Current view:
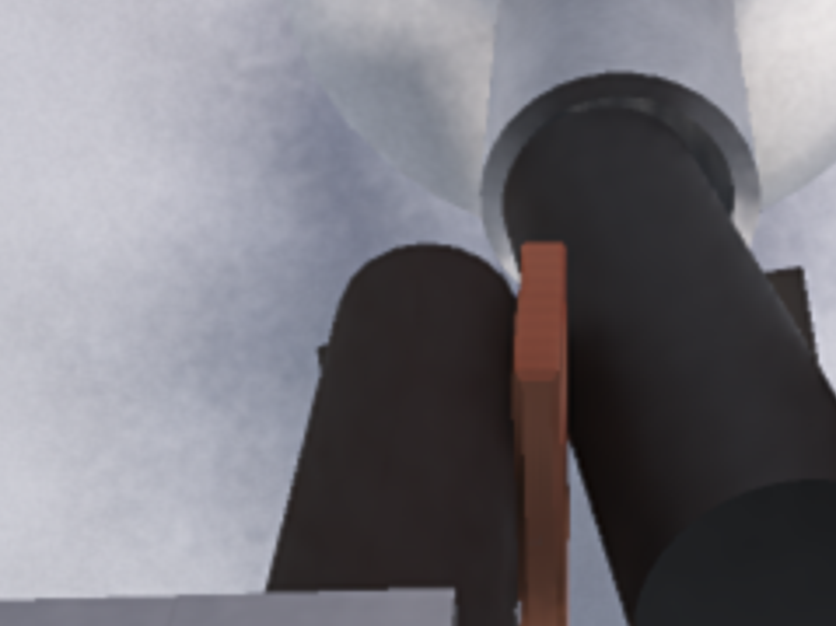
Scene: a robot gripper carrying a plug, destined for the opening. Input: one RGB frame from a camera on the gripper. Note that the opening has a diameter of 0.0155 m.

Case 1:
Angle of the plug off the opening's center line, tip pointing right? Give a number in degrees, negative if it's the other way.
-12
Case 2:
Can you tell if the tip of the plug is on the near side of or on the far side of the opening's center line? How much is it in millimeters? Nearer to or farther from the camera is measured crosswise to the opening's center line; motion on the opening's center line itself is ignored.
1.0 mm to the near side
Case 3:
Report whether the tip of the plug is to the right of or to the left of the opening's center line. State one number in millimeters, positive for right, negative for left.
-1.3
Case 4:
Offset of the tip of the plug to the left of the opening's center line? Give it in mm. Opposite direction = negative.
1.3
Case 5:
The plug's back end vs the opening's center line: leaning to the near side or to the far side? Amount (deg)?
2° to the far side
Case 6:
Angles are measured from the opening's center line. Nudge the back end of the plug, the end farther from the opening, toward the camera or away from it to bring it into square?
Toward the camera
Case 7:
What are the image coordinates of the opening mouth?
[621, 200]
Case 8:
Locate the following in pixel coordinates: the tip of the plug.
[601, 197]
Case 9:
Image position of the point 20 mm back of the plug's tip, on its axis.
[669, 350]
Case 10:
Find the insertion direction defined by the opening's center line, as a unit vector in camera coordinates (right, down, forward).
[-0.08, -0.46, 0.88]
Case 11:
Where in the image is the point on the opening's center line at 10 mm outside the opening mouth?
[622, 269]
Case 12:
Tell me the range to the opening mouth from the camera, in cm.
16.0 cm
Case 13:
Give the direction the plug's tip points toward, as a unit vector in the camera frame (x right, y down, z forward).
[-0.28, -0.48, 0.83]
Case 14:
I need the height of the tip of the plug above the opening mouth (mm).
1.5
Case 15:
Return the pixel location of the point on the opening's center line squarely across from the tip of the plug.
[621, 210]
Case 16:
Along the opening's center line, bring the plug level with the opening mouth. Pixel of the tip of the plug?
[600, 187]
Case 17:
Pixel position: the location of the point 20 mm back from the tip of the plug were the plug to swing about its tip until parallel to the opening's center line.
[602, 345]
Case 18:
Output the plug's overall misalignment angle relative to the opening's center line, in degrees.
12
